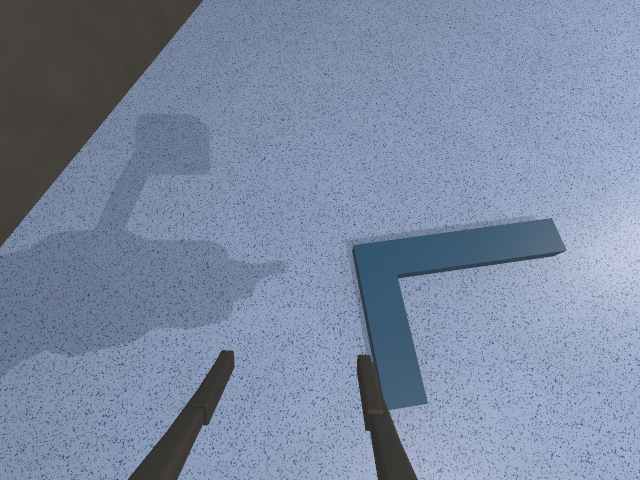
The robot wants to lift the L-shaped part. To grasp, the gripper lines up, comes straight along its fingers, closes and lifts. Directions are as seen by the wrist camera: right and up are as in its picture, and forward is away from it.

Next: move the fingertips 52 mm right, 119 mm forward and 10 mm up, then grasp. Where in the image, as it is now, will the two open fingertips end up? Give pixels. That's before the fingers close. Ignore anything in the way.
(343, 286) and (404, 288)

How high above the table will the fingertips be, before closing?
8 mm

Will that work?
Yes.

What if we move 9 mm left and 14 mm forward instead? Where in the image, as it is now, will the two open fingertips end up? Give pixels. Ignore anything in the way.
(223, 346) and (333, 349)

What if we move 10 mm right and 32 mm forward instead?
(273, 334) and (369, 337)

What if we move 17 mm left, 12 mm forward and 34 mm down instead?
(203, 427) and (314, 431)

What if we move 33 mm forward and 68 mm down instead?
(253, 468) and (348, 471)
